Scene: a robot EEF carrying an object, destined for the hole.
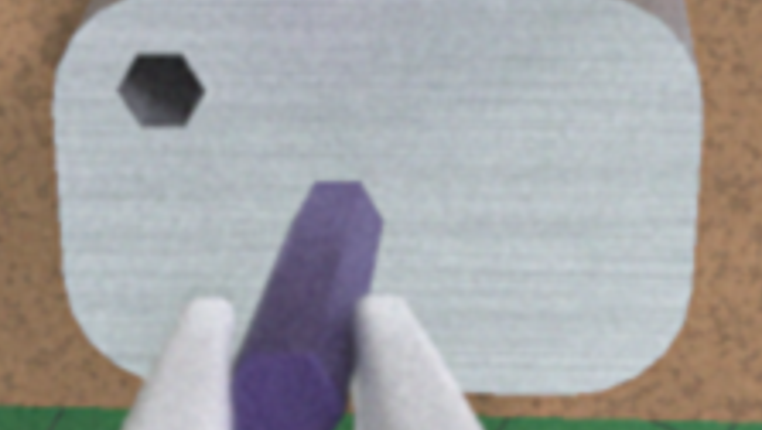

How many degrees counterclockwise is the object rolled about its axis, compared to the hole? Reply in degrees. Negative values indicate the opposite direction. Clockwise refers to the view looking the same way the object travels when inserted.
0

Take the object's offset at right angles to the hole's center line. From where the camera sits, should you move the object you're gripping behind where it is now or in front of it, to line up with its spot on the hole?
In front

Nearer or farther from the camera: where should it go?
nearer

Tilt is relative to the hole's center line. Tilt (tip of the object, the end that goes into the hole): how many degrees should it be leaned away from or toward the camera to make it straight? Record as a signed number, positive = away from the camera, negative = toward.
-13°
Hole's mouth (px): (161, 90)
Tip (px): (338, 220)
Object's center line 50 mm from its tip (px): (300, 344)
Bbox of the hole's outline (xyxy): [118, 52, 203, 128]
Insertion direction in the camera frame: [0.09, -0.46, 0.88]
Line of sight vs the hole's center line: 21 degrees
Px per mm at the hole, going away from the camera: 10.3
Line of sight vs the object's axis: 10 degrees
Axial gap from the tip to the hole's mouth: 15.1 mm
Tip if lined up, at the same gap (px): (138, 151)
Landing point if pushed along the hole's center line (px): (348, 156)
